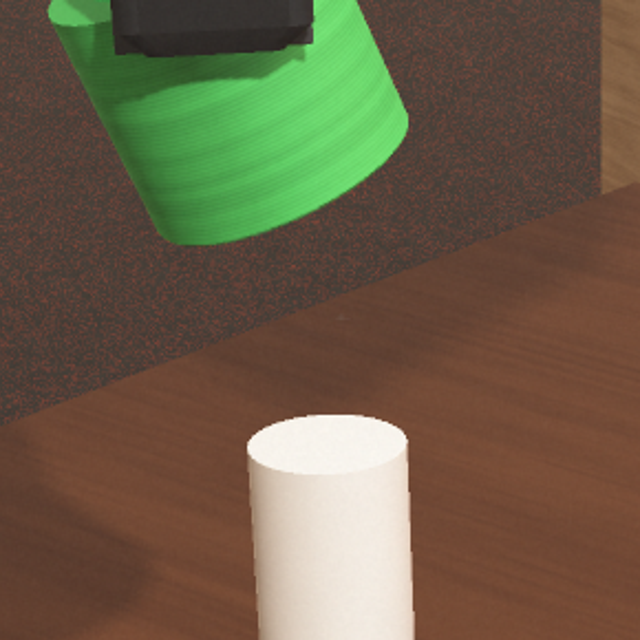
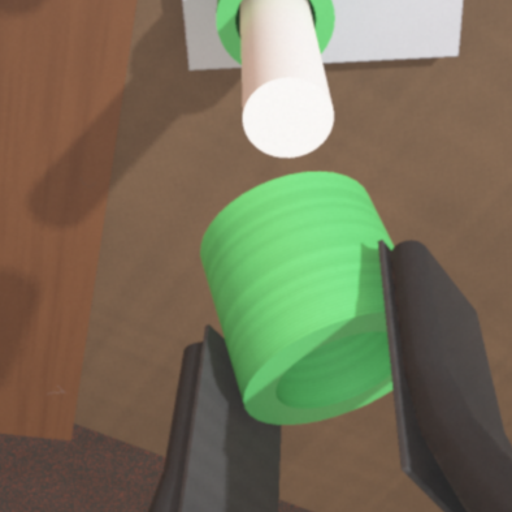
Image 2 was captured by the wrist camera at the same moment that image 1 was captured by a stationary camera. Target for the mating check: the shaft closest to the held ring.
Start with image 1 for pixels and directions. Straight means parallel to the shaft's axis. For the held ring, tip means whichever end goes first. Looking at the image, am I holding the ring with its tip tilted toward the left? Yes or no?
No

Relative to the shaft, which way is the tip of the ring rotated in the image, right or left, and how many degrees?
Right, 21.4 degrees

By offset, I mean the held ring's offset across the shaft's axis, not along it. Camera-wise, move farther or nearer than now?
Nearer

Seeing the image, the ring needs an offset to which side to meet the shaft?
The right

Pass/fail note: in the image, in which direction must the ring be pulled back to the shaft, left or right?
Right

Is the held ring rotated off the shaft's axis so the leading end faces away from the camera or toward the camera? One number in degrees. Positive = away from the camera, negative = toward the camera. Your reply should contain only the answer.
4.4
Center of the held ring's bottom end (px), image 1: (283, 174)
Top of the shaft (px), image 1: (327, 443)
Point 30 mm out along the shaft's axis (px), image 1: (310, 108)
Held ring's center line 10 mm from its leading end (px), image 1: (233, 70)
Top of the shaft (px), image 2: (288, 118)
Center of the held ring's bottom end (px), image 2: (286, 231)
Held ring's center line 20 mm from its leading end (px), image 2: (339, 365)
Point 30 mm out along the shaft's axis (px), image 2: (303, 237)
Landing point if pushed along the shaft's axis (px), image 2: (277, 141)
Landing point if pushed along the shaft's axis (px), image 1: (297, 430)
